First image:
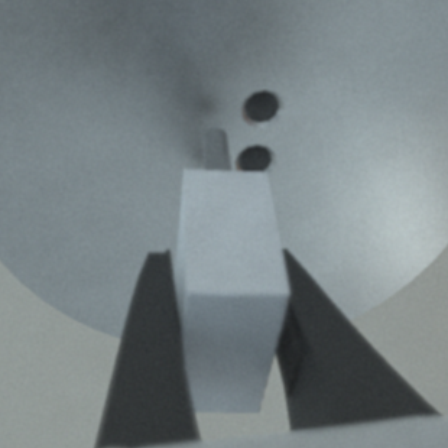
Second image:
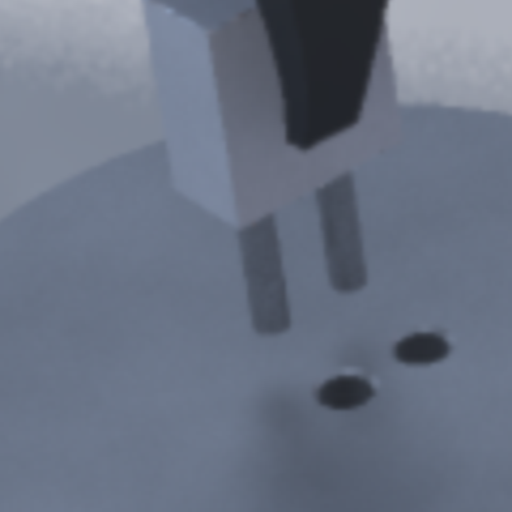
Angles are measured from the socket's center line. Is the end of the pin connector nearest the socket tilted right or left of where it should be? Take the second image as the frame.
right

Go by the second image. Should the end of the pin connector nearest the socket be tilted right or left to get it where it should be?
left

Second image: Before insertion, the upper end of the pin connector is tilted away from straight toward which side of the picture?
Left

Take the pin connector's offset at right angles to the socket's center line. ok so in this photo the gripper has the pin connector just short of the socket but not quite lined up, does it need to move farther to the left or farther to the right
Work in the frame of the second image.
farther to the right

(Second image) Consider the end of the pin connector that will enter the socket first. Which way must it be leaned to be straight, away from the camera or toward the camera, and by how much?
Away from the camera, 2°

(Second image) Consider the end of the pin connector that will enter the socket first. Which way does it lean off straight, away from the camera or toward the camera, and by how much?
Toward the camera, 2°

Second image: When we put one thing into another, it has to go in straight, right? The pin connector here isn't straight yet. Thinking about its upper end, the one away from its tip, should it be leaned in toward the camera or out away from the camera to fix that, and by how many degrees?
In toward the camera, 2 degrees.

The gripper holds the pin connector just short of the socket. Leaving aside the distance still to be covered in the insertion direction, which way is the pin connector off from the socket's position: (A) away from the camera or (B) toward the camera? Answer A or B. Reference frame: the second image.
A

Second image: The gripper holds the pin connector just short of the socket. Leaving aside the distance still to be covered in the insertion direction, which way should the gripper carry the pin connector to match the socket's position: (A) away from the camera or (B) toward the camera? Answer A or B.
B
